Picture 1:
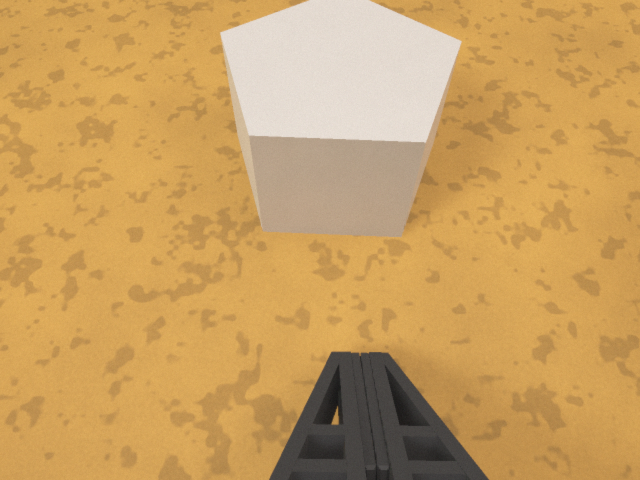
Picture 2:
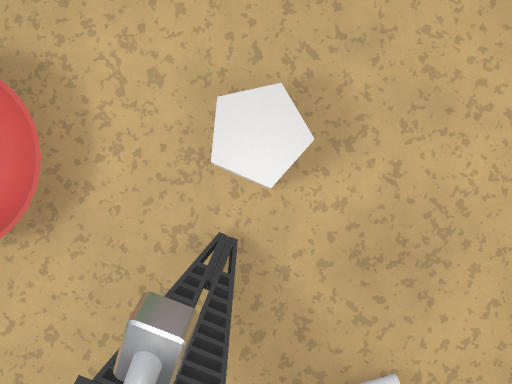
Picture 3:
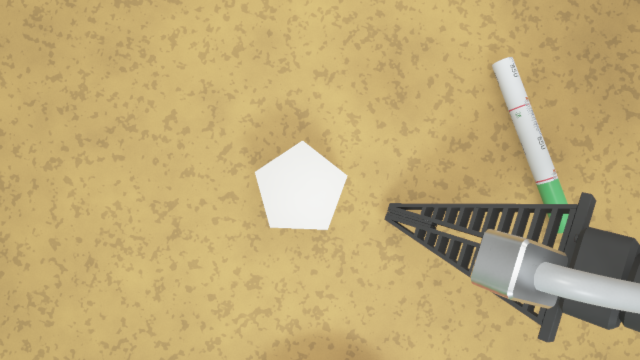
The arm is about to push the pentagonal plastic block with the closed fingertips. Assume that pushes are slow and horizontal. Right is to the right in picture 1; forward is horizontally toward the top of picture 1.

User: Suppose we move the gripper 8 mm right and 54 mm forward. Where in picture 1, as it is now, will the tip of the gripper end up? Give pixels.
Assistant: (378, 194)

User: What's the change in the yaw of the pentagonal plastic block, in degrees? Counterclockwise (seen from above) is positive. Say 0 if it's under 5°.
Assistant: 10
